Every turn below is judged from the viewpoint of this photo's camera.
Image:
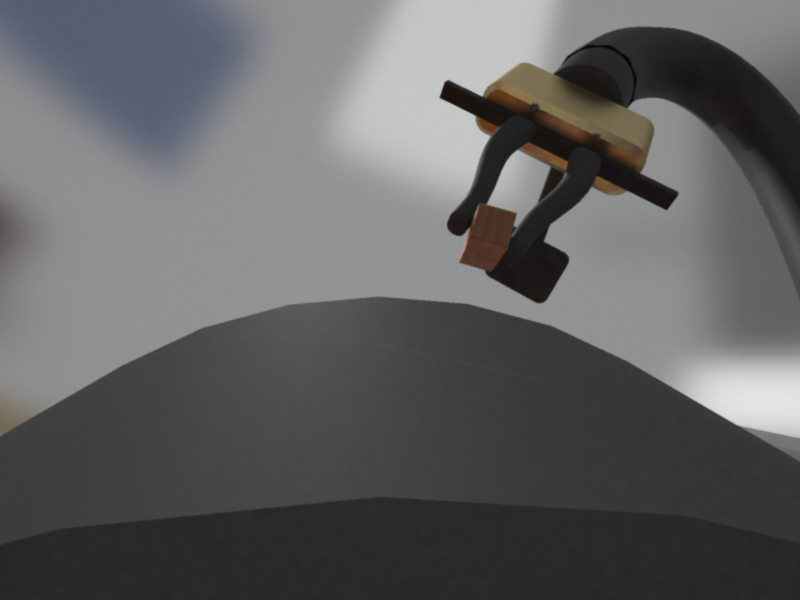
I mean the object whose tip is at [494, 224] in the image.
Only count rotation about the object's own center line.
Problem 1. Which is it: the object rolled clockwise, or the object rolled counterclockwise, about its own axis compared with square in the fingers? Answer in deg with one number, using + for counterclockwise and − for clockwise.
14.4
